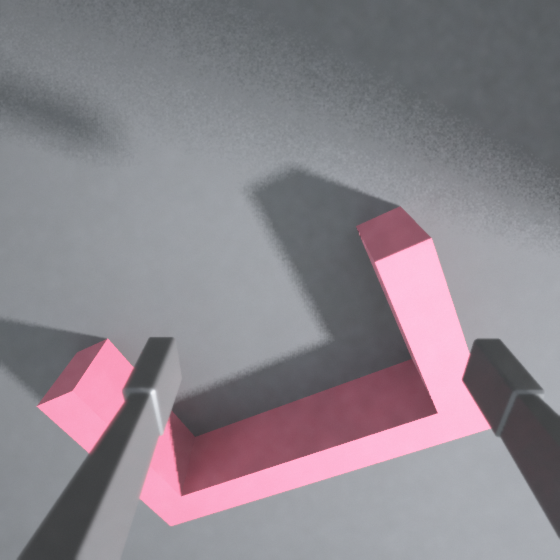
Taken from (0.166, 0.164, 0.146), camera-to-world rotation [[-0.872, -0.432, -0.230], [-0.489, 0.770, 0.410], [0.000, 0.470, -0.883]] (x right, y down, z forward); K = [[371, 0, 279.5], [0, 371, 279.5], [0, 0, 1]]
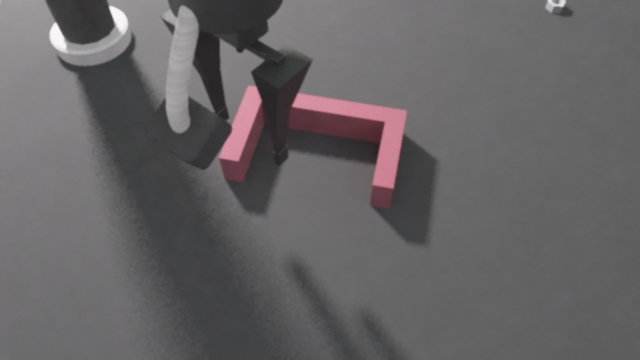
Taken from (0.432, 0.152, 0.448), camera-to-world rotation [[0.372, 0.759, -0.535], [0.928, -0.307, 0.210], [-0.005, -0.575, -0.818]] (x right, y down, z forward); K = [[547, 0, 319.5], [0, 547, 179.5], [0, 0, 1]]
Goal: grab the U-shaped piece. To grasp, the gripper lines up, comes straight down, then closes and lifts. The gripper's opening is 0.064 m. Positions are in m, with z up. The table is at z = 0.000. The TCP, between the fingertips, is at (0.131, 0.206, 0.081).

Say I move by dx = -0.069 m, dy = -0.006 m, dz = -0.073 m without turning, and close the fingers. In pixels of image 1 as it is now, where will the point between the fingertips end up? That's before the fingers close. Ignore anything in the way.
(447, 298)

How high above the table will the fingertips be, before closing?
0.008 m

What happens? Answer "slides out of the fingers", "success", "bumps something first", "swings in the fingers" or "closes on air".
swings in the fingers
